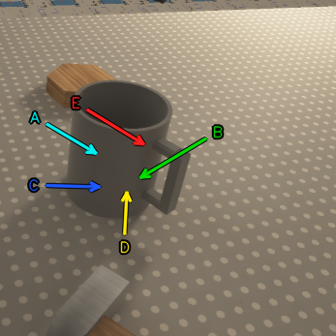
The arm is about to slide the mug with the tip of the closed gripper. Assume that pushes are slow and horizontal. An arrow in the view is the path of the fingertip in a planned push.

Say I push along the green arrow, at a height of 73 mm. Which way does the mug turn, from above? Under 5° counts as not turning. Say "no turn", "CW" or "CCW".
CW
